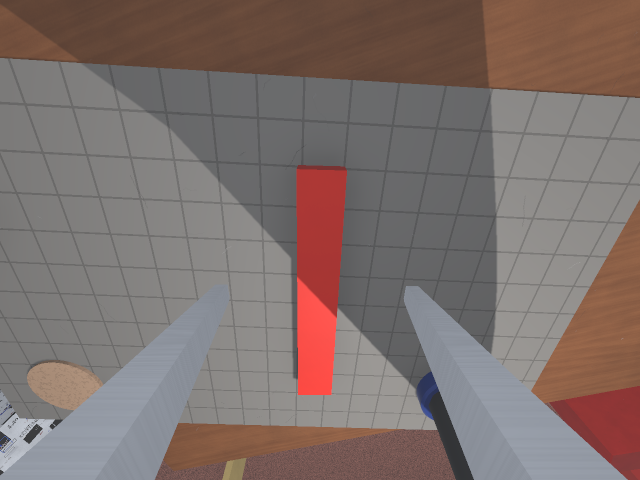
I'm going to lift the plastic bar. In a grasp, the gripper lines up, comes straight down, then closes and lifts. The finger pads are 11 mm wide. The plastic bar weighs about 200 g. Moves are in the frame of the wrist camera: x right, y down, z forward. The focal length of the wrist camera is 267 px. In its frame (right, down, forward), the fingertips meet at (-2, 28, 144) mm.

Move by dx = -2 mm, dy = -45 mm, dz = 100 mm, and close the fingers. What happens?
It's held firmly, and lifts cleanly.

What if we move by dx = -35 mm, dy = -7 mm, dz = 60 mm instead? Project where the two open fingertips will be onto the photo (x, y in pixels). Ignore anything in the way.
(210, 266) and (334, 267)

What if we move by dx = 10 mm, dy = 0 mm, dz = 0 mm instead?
(247, 291) and (423, 292)
